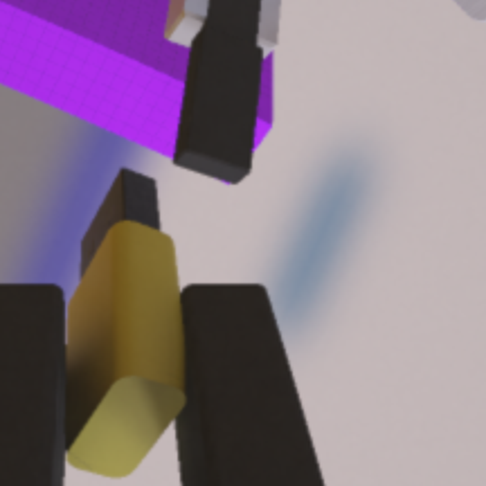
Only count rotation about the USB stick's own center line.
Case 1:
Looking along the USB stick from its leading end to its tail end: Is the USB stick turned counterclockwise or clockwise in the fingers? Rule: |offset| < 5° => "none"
counterclockwise
